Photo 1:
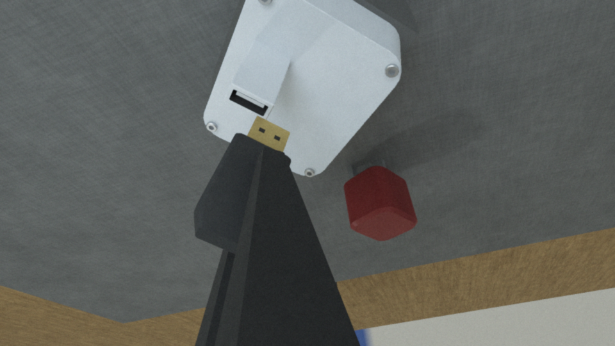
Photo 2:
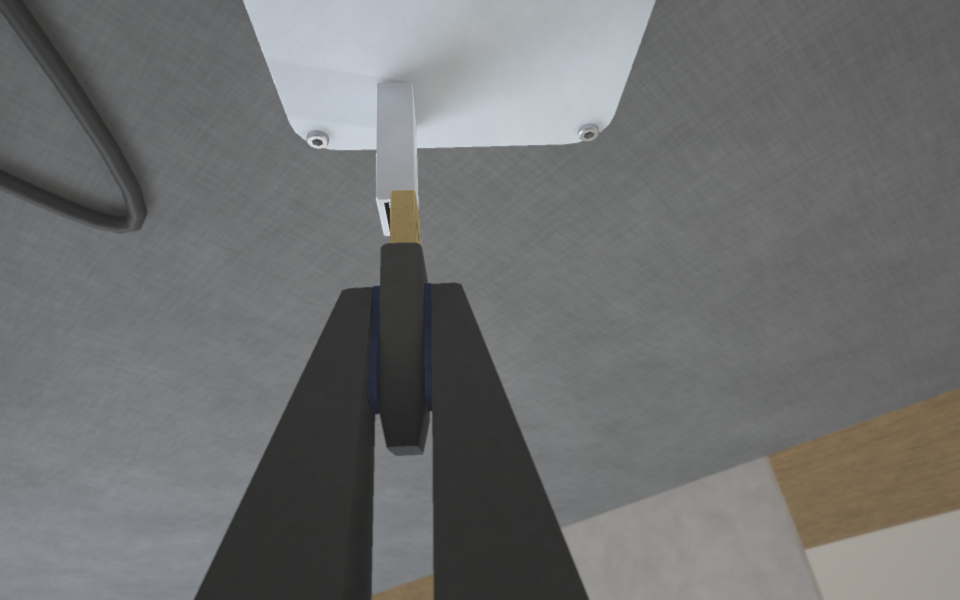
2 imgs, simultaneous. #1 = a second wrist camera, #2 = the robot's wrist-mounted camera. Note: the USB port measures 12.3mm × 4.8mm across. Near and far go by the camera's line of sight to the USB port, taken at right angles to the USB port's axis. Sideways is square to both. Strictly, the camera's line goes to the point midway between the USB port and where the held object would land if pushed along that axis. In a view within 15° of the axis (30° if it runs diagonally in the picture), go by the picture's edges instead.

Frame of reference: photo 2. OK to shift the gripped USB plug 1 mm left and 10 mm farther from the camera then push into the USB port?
Not yet. Tilt the gripped USB plug's back end 3° closer to the camera, pivoting on its tip. Then make that move, and push it straight in.
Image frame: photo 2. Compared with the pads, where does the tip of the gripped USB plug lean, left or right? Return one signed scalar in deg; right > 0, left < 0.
1
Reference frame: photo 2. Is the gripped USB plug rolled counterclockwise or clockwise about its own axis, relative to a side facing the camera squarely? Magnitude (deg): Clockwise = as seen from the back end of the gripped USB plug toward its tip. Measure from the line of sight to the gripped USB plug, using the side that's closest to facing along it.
Counterclockwise, 6°
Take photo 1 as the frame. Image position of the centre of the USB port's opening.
[248, 103]
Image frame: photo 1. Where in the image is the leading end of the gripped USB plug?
[271, 128]
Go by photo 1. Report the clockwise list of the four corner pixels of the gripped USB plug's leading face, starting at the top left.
[257, 114], [290, 131], [285, 140], [252, 124]
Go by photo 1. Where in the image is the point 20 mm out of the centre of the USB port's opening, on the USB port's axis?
[230, 144]
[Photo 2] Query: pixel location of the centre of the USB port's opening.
[398, 218]
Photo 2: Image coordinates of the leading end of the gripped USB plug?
[405, 206]
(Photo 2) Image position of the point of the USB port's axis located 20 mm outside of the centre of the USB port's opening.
[399, 306]
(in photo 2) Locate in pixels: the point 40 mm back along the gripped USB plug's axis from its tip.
[405, 416]
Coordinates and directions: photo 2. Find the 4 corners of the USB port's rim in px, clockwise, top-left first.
[383, 202], [408, 201], [412, 232], [390, 233]
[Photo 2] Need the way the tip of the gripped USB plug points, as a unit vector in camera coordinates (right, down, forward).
[-0.04, -0.93, 0.35]
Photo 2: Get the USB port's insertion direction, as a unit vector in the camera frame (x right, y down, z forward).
[-0.06, -0.91, 0.40]
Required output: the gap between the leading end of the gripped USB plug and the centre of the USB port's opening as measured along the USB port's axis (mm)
4 mm
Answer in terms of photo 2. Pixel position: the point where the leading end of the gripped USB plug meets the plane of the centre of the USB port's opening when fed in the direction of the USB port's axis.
[405, 190]
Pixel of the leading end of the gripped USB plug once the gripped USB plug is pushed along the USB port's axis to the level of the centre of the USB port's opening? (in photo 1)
[274, 121]
